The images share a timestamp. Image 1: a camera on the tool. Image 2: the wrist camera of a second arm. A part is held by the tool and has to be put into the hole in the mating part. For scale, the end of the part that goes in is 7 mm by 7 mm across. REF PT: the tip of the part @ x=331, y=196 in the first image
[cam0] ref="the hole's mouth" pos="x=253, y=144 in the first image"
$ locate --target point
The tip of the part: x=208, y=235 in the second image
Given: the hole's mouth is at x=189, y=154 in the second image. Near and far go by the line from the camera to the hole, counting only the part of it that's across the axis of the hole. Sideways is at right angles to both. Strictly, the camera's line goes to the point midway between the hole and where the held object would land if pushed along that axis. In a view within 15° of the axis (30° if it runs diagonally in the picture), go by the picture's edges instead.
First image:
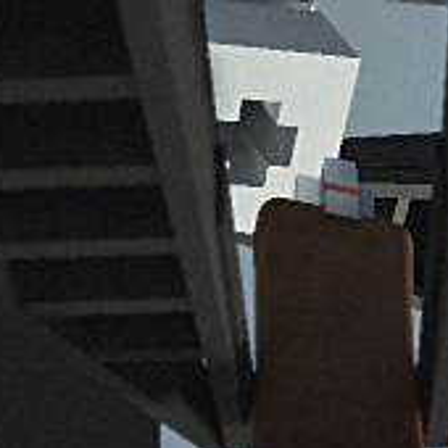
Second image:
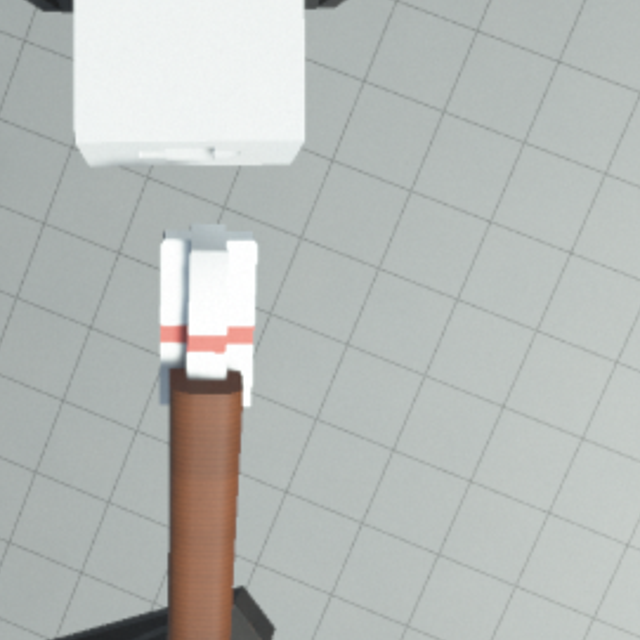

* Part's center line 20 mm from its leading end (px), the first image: x=333, y=288
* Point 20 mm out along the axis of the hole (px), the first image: x=323, y=246
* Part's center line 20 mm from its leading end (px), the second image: x=202, y=477
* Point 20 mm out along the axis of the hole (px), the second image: x=191, y=406
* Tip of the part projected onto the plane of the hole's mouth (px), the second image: x=208, y=145
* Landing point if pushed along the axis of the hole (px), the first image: x=307, y=163
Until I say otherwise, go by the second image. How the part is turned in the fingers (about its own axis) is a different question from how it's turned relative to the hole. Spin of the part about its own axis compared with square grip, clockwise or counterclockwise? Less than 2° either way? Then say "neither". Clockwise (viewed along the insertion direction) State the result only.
Clockwise
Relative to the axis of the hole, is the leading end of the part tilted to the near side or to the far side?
Near side
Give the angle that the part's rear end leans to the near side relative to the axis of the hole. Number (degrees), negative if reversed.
-19
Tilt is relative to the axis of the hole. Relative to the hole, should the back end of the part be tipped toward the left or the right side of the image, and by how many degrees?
Toward the right side, 2 degrees
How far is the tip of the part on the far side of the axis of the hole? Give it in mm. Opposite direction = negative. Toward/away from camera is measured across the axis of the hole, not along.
-5.6
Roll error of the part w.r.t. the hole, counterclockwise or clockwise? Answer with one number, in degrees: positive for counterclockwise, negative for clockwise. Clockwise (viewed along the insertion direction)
-1
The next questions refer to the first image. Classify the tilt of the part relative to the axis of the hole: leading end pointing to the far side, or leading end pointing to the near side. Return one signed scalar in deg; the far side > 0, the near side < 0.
15
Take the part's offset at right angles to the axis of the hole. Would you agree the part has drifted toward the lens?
No
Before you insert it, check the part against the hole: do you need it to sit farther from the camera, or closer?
Closer
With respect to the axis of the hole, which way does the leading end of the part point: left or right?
Right
